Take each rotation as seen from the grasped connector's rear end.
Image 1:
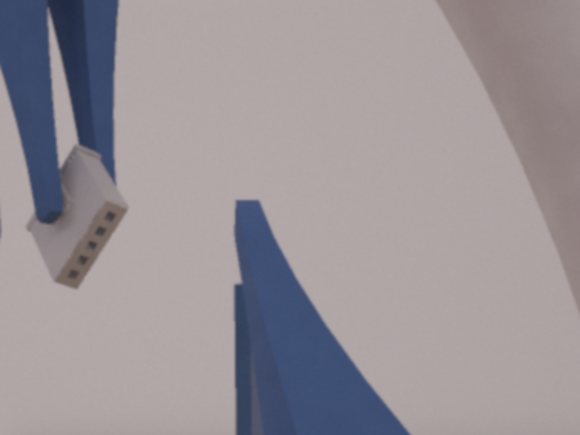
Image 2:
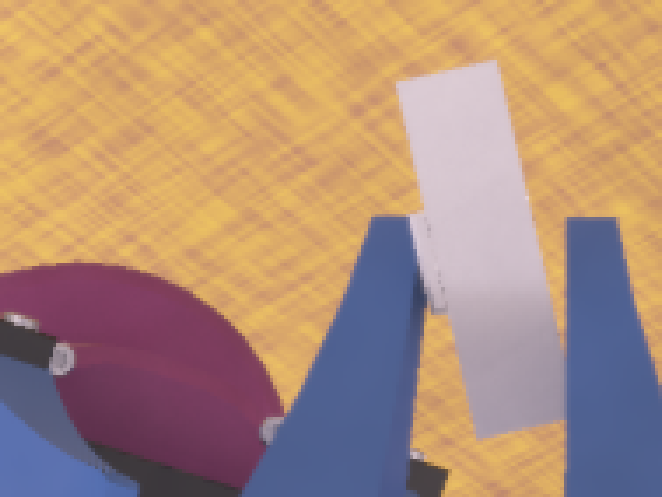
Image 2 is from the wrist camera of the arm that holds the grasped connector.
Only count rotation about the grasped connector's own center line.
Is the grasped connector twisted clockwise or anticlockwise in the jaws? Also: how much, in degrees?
anticlockwise, 13°
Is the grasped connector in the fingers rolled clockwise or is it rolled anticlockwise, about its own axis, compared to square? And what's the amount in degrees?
anticlockwise, 13°
